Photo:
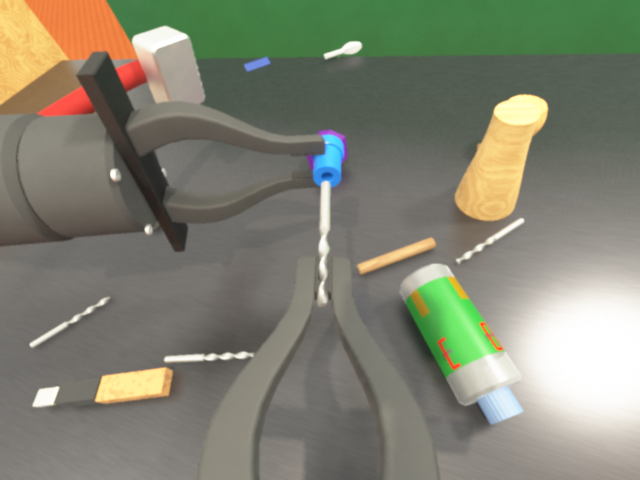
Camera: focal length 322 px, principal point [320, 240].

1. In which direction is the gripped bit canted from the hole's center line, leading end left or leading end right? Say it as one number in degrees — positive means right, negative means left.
0

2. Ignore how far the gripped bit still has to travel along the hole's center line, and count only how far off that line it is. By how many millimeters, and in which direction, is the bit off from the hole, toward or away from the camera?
1.1 mm toward the camera

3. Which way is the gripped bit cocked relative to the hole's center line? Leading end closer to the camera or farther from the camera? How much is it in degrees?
0°

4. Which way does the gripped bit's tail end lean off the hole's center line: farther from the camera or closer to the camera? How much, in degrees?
0°
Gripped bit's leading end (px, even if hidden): [325, 184]
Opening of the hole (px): [327, 177]
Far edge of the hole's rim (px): [327, 181]
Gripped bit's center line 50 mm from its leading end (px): [323, 273]
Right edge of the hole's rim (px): [332, 177]
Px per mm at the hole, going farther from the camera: 1.6
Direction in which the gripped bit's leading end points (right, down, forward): [0.03, -0.79, 0.62]

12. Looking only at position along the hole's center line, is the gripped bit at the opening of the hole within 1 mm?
No
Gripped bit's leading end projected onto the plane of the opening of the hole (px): [326, 175]
